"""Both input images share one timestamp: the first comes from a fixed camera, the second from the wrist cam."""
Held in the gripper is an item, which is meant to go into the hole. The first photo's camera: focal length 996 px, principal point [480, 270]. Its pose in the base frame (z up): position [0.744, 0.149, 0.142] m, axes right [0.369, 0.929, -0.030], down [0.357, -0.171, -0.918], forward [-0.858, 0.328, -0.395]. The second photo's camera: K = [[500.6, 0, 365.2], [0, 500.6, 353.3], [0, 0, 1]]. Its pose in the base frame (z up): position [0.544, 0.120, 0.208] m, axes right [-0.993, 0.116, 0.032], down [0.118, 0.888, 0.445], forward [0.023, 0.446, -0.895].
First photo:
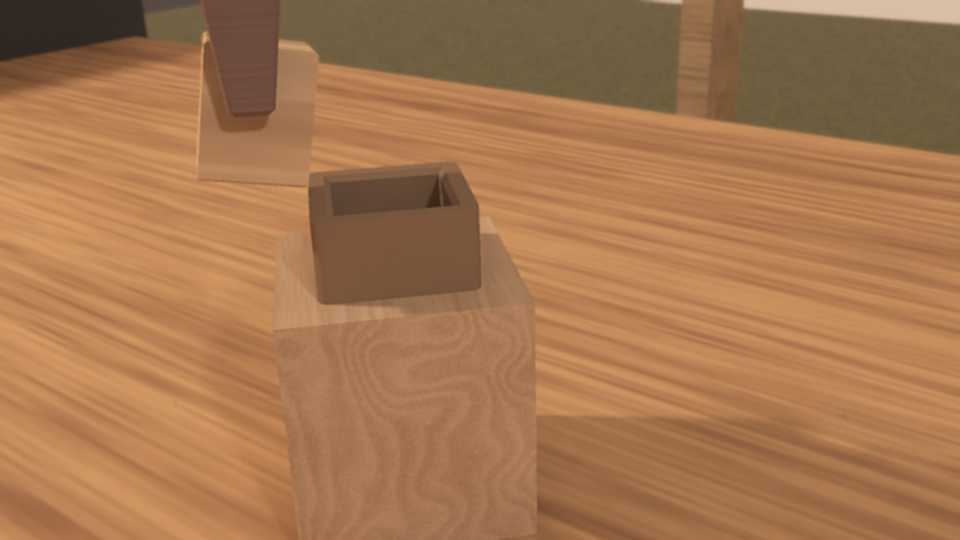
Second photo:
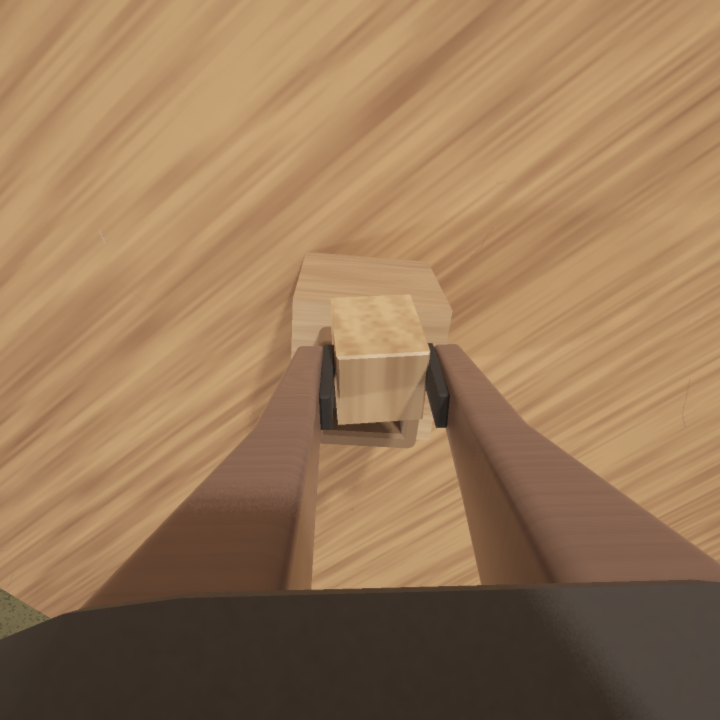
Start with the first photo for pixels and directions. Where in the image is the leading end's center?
[250, 173]
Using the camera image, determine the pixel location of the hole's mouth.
[388, 189]
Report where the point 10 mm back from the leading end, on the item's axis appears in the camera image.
[253, 124]
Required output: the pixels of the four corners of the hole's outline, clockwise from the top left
[329, 177], [438, 168], [454, 203], [333, 214]
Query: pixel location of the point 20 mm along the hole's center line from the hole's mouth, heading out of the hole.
[382, 97]
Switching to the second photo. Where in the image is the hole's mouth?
[368, 401]
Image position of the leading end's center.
[369, 328]
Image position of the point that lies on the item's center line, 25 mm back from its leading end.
[381, 387]
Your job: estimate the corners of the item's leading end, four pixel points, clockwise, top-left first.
[332, 298], [407, 295], [403, 355], [334, 359]
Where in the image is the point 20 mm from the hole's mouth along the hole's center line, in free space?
[370, 440]
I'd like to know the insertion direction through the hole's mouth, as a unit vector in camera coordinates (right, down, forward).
[-0.03, -0.45, 0.89]
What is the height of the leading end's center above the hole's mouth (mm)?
6.8 mm
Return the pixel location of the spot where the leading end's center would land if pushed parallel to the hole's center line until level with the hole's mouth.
[368, 318]
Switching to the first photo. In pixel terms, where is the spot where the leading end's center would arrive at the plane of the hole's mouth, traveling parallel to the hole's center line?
[254, 204]
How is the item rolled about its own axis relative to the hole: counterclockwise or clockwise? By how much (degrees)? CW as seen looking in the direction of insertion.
counterclockwise, 5°
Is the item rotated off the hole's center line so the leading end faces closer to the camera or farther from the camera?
closer
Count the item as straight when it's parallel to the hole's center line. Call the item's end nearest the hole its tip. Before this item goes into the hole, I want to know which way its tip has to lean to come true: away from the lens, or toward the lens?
Away from the lens
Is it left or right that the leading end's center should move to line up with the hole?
right
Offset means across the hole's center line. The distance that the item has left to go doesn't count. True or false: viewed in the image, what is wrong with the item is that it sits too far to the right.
False
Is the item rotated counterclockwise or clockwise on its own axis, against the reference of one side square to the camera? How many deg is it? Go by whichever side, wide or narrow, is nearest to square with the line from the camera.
counterclockwise, 4°
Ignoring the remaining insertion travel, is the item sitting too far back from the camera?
No.
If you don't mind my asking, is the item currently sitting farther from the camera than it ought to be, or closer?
closer
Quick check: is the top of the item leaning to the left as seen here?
No.
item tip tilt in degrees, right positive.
-10
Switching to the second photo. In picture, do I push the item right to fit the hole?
No
